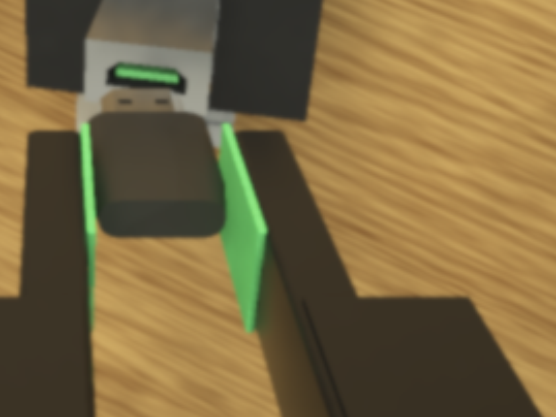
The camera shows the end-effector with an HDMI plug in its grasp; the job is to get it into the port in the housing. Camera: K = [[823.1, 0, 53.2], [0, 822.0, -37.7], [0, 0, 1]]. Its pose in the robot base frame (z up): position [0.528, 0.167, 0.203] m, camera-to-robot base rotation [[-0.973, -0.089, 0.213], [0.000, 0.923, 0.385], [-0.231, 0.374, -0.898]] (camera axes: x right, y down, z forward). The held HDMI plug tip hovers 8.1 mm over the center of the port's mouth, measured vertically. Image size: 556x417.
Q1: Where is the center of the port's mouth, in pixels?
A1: x=146, y=77
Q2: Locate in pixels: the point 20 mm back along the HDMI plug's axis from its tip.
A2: x=153, y=170
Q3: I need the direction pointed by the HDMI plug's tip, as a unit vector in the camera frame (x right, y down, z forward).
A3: [0.00, -0.38, 0.92]
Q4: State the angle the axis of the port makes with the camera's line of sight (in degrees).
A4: 31 degrees
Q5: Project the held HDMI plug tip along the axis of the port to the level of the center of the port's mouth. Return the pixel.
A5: x=146, y=76
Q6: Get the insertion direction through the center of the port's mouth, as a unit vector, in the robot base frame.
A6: [0.00, 0.00, -1.00]
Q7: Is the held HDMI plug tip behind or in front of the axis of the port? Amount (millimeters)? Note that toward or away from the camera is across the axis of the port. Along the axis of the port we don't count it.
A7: in front, 0.3 mm
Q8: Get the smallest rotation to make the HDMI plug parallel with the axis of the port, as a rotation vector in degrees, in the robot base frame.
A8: [0, 13, 0]
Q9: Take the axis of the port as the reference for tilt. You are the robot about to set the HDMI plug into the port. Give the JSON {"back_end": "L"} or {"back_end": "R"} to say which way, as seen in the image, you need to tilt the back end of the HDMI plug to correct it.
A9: {"back_end": "L"}
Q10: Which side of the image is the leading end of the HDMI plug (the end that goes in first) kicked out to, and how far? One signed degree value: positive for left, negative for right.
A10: 13°
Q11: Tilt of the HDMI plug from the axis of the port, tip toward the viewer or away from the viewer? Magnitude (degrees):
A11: away, 2 degrees
